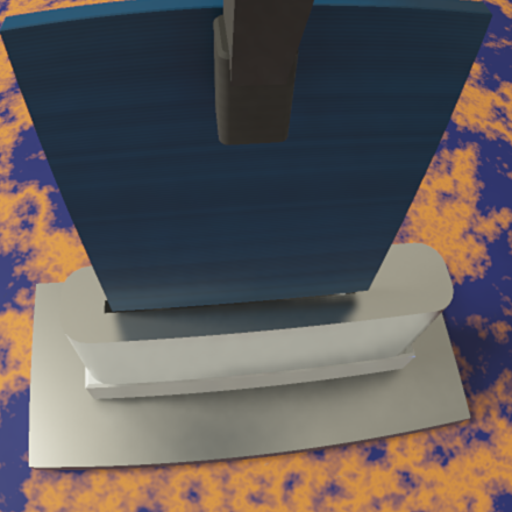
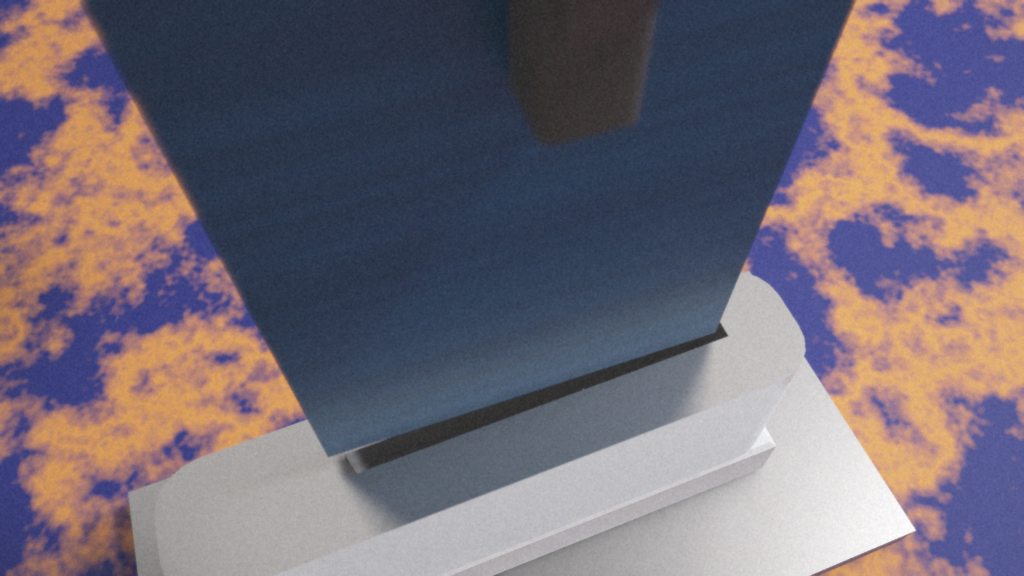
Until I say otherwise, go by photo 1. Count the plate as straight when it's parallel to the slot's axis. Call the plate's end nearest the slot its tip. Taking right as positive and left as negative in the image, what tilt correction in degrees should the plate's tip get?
-2°

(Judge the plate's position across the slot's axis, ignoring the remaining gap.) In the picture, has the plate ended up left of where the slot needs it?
No

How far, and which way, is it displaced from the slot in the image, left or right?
2.3 mm right

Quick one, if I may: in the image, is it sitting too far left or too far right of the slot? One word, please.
right

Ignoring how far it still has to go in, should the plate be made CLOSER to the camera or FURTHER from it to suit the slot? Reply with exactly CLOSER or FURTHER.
FURTHER

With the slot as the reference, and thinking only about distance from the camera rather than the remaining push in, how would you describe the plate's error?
Closer to the camera than the target
